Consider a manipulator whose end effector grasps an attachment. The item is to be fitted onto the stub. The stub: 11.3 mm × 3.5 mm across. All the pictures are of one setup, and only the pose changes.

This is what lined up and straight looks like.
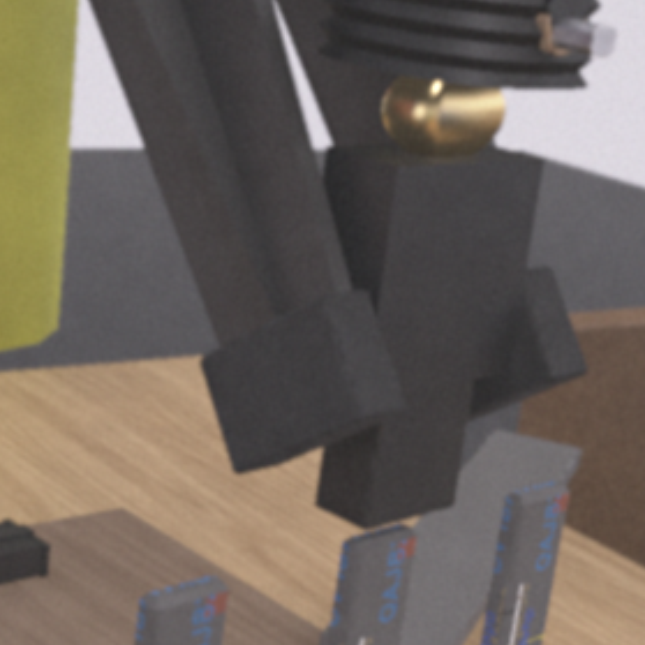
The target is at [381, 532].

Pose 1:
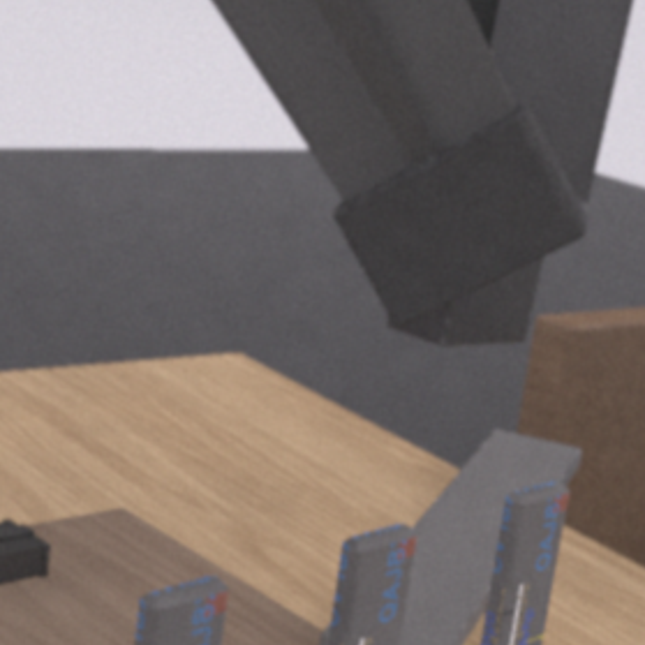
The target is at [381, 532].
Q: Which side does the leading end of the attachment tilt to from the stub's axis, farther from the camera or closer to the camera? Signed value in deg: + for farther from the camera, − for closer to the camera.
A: -4
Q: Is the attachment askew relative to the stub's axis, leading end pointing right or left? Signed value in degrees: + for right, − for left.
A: -3
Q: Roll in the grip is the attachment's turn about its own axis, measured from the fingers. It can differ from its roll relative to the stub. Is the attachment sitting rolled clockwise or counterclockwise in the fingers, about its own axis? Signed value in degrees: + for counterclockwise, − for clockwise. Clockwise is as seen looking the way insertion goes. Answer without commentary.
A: -31
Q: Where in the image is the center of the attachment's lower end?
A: [456, 334]

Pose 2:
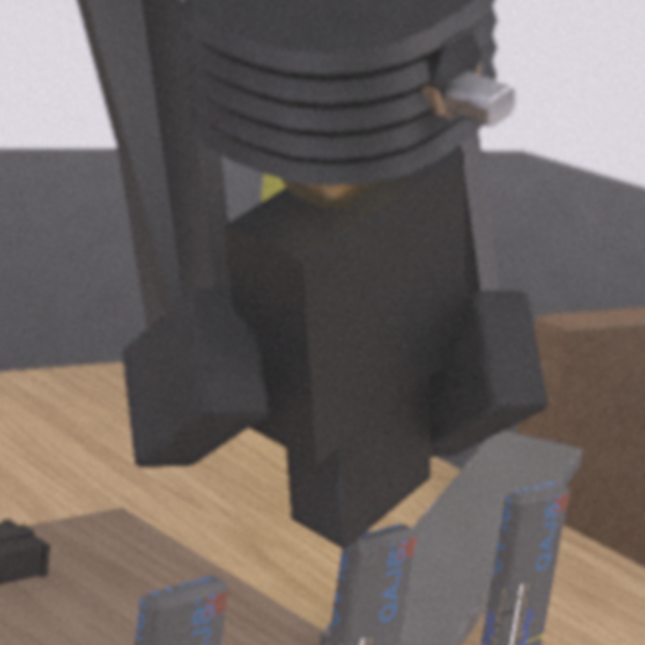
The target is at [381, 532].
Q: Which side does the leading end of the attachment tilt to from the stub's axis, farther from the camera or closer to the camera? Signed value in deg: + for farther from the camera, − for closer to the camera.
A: 22
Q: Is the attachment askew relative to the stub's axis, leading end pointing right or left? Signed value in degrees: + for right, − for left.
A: 8
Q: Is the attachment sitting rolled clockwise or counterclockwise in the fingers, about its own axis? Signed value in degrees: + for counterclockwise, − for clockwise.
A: 26
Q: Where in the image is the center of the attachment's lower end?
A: [361, 499]

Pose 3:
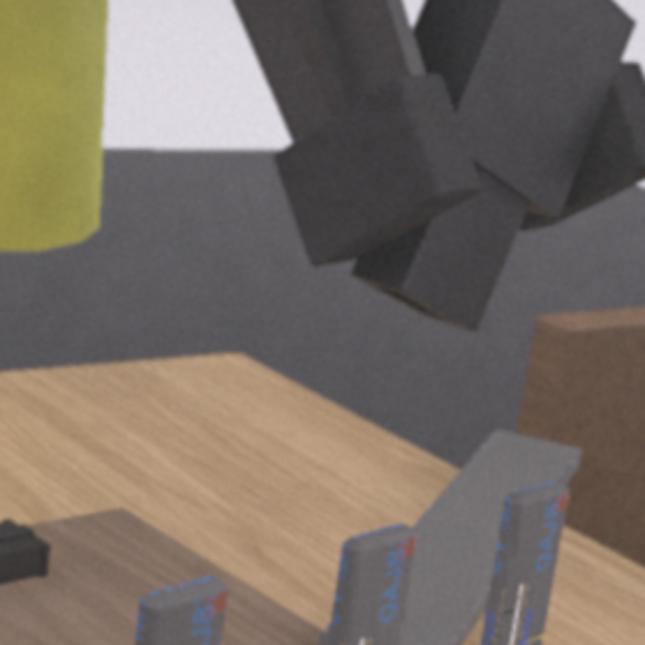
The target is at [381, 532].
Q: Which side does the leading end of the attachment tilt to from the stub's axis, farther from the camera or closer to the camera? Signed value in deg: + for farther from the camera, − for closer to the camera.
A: -20
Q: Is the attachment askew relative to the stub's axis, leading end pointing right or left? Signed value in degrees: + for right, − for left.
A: -14
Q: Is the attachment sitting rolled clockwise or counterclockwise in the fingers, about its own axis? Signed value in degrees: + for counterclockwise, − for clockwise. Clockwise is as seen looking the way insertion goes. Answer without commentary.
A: 0
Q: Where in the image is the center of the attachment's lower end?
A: [414, 304]

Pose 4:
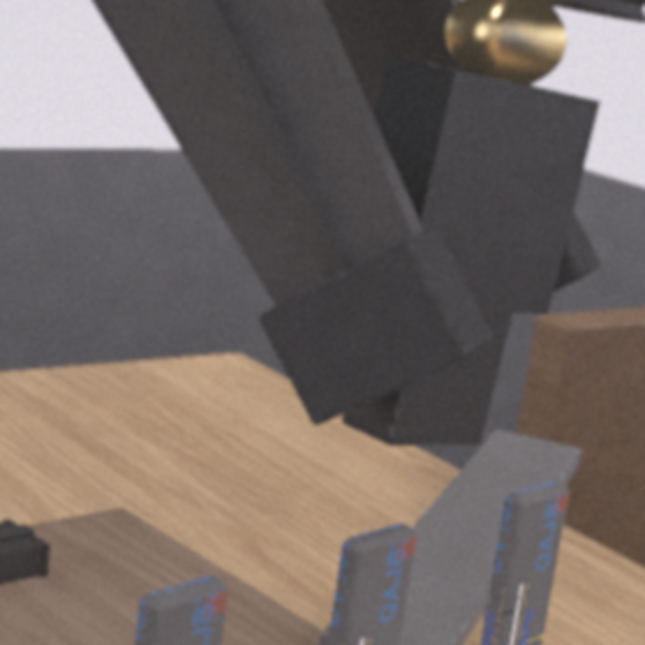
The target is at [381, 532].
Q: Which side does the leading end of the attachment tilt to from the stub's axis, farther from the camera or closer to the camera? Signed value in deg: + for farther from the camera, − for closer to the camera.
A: -5
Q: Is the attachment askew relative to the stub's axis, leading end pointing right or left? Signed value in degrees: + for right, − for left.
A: -5
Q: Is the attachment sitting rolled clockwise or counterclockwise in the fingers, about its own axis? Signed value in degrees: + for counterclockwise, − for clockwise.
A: -20
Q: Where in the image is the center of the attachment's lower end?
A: [411, 434]

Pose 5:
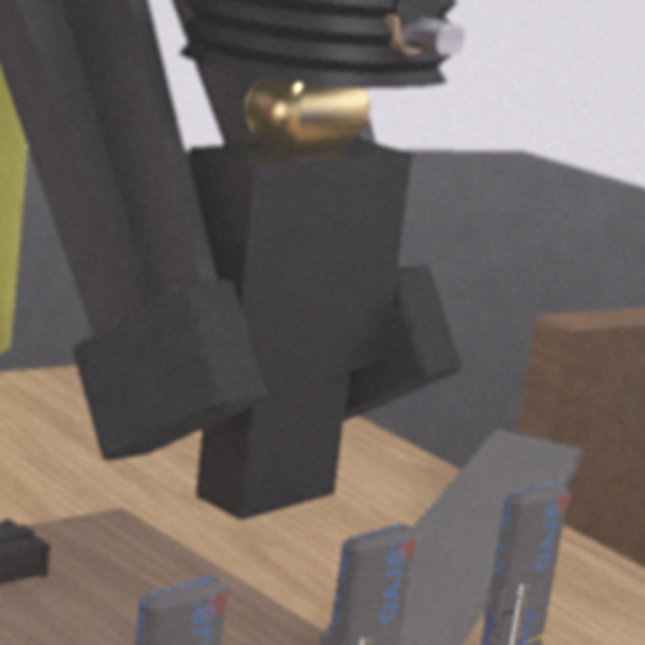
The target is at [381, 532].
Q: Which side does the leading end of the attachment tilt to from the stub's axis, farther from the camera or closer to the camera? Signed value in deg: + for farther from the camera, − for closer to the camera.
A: 1
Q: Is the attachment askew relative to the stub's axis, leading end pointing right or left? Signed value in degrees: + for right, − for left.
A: 1
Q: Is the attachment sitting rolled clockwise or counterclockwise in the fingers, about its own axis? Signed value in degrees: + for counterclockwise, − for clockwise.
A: 0
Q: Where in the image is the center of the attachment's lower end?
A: [265, 496]

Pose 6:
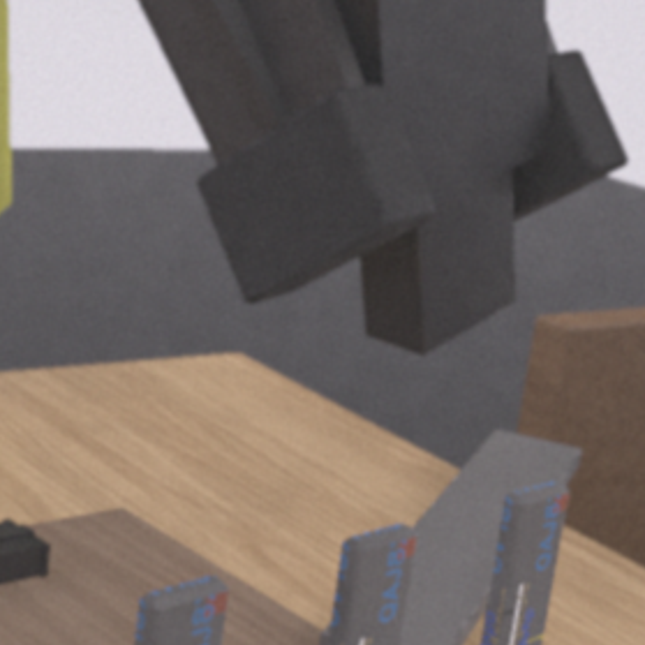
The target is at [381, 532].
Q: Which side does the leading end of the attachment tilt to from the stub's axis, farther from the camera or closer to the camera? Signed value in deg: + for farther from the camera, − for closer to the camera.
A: 13
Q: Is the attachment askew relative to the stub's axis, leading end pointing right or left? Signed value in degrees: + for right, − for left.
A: 10
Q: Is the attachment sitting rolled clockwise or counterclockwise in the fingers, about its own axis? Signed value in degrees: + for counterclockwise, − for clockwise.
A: -3
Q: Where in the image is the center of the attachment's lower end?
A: [441, 319]

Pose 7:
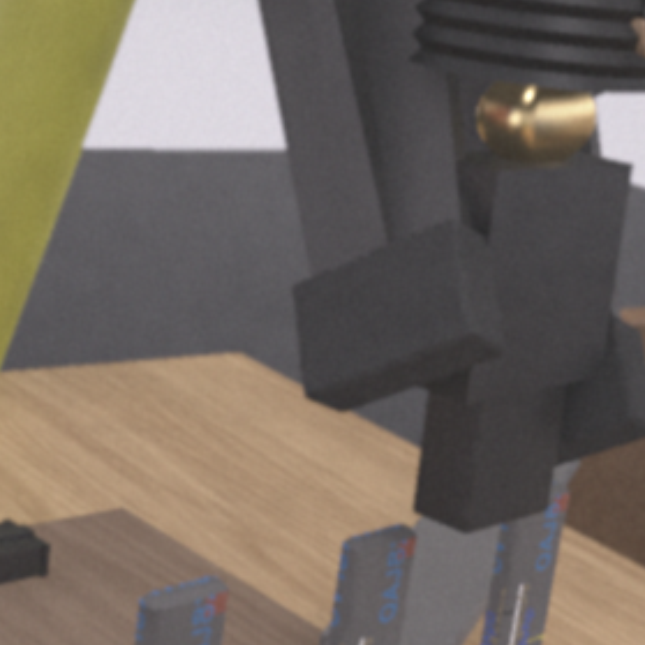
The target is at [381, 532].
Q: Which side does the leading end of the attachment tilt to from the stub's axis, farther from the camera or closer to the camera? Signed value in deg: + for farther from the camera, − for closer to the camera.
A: -1
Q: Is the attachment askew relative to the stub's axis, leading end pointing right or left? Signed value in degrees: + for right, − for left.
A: 1
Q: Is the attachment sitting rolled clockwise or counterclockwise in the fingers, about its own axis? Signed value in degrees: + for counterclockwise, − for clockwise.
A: -1
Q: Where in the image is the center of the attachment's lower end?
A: [480, 511]
